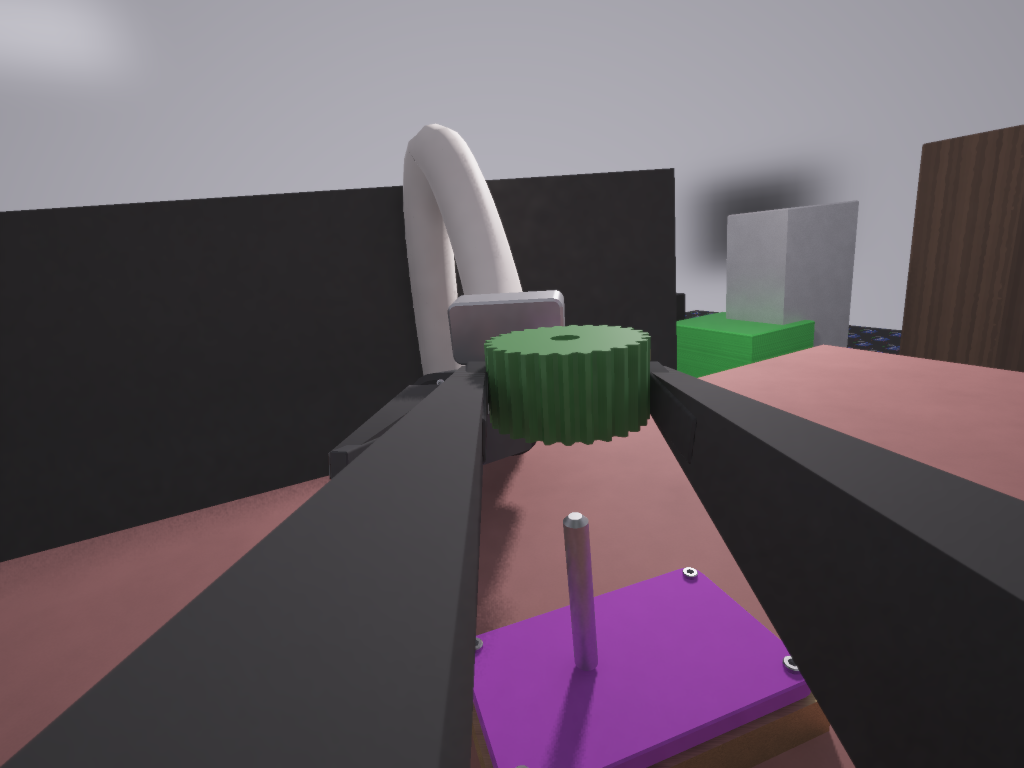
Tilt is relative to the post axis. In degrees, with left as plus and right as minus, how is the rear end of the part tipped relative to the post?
-2°
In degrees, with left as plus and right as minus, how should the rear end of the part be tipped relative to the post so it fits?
+2°
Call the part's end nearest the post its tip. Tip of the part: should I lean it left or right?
Right.
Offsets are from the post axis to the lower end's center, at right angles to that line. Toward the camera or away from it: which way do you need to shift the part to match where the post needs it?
Away
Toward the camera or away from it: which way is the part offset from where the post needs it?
Toward
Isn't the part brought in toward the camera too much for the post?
Yes
